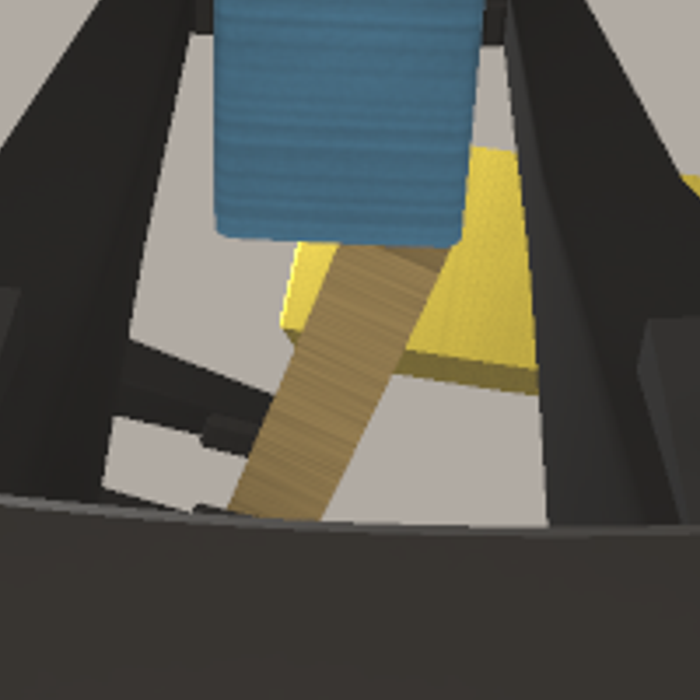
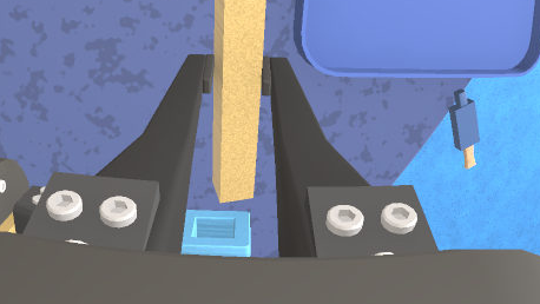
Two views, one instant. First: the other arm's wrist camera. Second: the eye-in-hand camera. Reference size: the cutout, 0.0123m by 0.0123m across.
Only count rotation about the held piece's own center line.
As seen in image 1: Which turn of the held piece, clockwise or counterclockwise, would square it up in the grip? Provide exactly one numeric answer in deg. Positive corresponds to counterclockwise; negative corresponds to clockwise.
16
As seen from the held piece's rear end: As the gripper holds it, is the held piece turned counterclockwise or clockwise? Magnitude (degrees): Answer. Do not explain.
Counterclockwise, 16°
